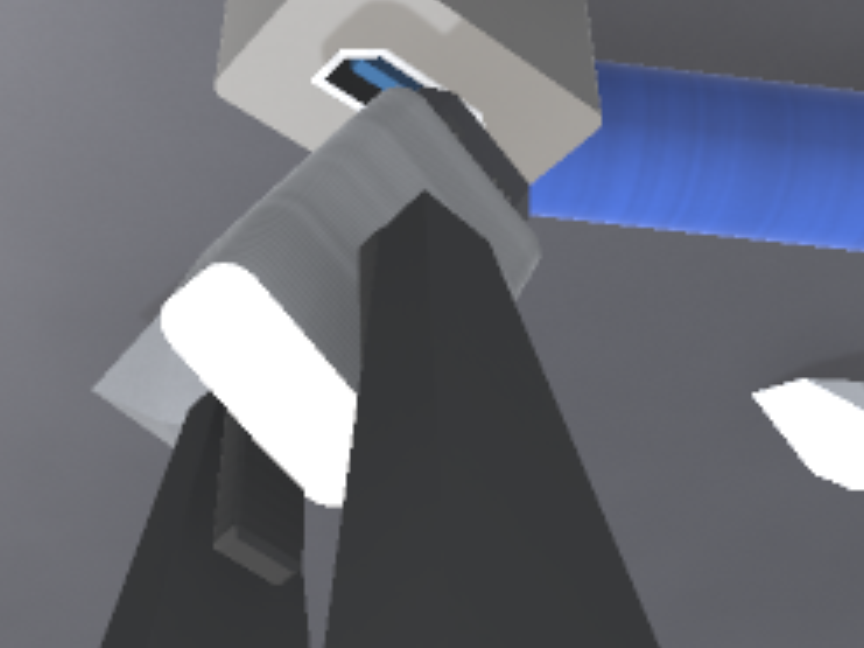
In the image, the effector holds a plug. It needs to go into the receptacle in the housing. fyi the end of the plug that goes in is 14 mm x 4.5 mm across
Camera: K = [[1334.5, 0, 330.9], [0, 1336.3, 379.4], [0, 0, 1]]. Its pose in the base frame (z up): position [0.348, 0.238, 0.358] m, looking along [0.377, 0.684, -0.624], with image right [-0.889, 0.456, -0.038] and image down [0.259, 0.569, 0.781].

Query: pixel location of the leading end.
(474, 153)

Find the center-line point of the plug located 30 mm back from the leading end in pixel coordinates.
(339, 317)

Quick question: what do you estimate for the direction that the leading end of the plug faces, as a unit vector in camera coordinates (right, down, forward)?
[0.38, -0.49, 0.79]

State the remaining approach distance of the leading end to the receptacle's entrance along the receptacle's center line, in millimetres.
3 mm

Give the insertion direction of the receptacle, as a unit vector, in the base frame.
[0.00, 0.00, -1.00]

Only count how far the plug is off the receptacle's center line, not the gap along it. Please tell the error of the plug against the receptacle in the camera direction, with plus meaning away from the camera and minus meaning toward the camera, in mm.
+3 mm

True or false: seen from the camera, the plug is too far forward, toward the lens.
False

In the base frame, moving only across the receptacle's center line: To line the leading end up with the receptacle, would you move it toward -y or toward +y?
-y

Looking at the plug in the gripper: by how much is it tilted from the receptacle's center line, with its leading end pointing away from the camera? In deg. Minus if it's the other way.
21

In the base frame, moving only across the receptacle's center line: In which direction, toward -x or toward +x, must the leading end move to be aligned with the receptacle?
+x

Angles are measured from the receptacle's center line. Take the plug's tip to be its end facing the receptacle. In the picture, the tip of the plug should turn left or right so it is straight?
left

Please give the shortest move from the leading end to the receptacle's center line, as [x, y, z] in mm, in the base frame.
[3.9, -4.5, 0.0]

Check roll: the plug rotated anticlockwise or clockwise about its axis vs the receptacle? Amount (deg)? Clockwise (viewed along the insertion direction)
Clockwise, 4°

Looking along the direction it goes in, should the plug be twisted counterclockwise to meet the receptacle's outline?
Yes.
